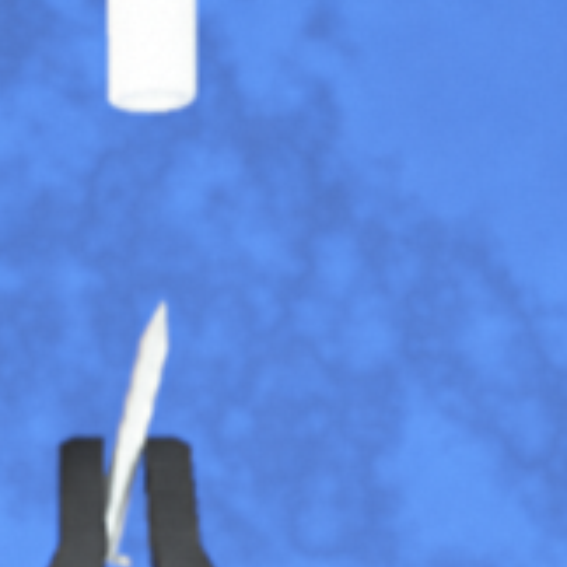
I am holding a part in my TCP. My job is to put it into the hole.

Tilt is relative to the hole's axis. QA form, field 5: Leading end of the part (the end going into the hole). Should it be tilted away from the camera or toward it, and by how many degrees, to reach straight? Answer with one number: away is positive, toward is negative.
-10°
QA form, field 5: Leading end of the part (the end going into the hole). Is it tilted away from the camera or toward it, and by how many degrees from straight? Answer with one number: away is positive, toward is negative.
10°
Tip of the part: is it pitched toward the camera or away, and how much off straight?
Away, 10°
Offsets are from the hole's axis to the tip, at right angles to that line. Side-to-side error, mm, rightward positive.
1.2 mm
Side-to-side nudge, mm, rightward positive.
-1.2 mm
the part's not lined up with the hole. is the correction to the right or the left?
to the left
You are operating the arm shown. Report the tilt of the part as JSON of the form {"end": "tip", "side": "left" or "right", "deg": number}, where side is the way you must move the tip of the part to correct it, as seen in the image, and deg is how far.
{"end": "tip", "side": "left", "deg": 14}
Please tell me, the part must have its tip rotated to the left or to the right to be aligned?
To the left.
